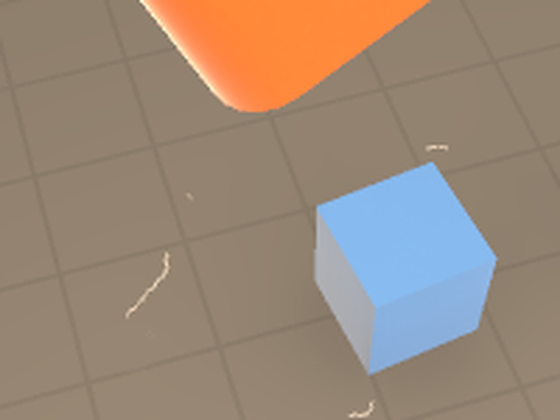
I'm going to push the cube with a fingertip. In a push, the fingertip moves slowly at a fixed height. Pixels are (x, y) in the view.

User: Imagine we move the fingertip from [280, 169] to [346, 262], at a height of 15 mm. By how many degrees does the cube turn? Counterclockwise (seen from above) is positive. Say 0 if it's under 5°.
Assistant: 40
